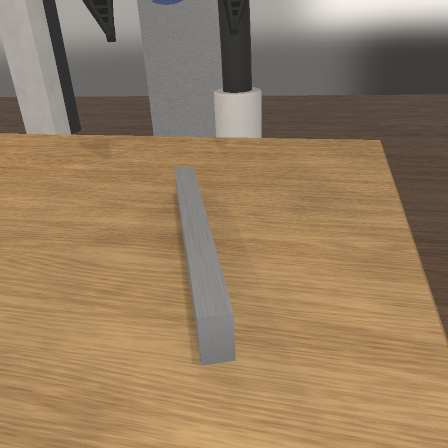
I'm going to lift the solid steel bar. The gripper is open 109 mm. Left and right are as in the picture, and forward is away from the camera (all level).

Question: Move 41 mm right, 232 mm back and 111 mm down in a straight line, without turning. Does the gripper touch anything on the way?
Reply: No.
